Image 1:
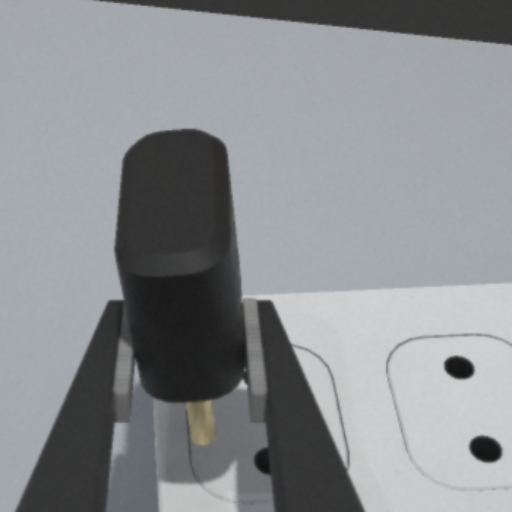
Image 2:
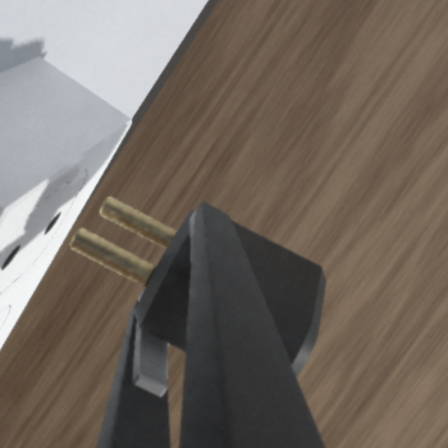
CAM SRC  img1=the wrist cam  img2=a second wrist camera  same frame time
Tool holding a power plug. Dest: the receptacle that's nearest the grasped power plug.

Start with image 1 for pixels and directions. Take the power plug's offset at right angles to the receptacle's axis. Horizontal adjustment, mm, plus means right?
11.3 mm
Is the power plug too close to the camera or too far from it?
Too close
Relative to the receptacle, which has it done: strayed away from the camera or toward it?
toward
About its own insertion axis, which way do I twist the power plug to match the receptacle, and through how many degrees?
Counterclockwise, through 4 degrees.
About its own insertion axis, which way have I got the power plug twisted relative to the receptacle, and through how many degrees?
Clockwise, through 4 degrees.
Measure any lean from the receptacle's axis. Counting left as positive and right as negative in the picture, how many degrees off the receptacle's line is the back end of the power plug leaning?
7°
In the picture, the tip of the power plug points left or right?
right
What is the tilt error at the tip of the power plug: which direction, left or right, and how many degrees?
Right, 7°
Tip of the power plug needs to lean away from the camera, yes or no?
Yes
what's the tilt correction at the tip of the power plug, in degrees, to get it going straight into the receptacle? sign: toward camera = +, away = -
-3°
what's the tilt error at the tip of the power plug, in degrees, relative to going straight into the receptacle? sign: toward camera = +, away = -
+3°
